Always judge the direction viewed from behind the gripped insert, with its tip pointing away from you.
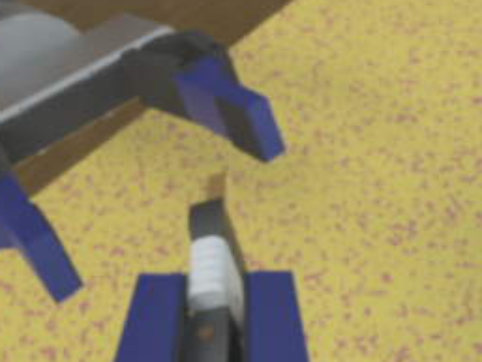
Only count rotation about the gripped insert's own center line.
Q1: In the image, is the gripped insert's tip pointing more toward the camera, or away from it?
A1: away
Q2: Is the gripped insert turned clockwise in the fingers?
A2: no
